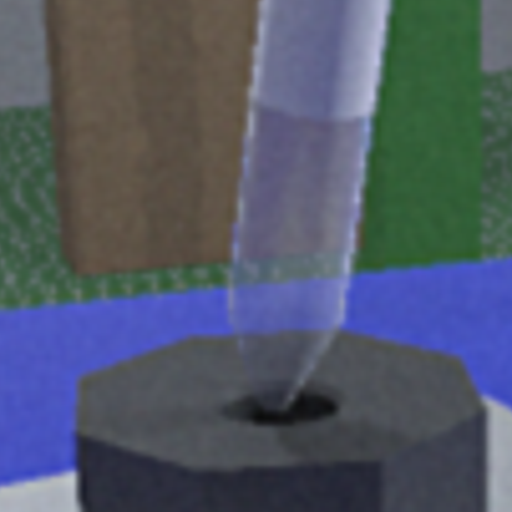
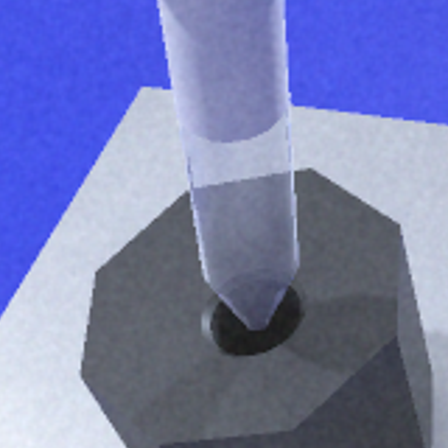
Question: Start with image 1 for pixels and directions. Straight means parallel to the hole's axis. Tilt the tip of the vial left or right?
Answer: Right
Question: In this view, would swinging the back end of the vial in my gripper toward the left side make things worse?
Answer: No
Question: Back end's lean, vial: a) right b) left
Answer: a
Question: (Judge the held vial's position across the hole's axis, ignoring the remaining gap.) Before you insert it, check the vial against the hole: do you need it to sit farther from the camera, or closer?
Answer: Farther
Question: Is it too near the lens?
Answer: Yes
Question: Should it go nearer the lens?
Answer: No
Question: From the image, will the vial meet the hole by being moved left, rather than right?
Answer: No
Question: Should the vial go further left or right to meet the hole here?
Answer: right
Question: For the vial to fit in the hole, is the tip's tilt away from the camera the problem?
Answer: Yes
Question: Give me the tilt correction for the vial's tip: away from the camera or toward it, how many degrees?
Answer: Toward the camera, 7°
